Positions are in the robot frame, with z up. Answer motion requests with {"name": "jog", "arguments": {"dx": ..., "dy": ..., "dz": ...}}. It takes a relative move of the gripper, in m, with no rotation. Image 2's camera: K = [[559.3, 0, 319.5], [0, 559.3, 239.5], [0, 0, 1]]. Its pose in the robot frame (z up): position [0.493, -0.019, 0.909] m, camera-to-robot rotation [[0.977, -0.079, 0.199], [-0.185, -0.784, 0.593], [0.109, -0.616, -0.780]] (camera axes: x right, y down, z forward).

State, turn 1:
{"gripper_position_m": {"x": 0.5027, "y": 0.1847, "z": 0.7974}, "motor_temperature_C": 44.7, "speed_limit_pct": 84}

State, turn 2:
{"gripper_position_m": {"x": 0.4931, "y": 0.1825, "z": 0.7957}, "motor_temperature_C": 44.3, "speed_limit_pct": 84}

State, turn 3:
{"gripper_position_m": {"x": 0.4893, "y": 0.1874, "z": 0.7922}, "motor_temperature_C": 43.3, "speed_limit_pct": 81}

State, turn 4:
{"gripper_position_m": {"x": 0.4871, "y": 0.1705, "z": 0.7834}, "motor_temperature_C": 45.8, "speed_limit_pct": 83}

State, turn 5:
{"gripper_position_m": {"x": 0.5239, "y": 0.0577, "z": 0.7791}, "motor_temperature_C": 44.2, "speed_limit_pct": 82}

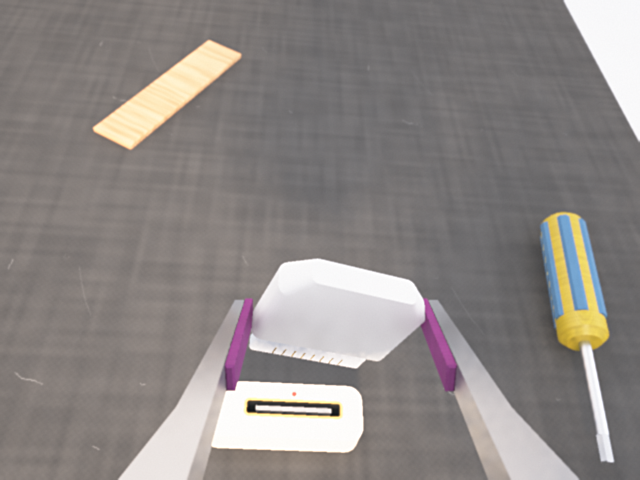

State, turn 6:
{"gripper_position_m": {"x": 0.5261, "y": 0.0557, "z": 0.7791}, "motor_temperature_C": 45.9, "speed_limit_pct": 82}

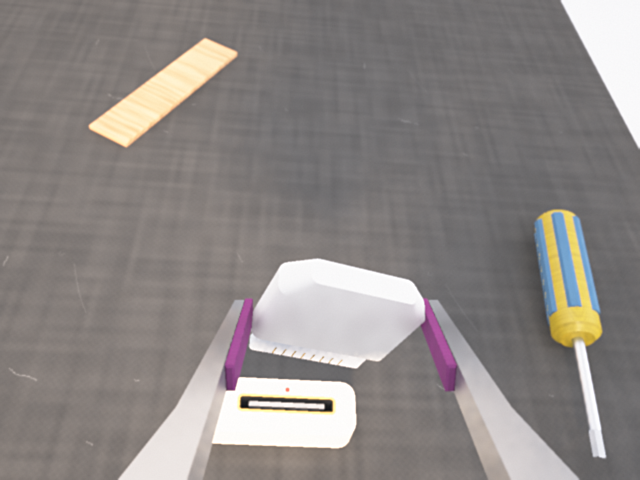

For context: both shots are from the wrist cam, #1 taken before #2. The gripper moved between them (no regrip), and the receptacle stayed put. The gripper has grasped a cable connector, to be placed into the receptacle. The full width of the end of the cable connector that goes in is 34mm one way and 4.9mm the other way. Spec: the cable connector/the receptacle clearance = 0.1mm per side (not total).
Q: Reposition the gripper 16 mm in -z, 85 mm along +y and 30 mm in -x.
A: {"name": "jog", "arguments": {"dx": -0.0300, "dy": 0.0850, "dz": -0.0160}}
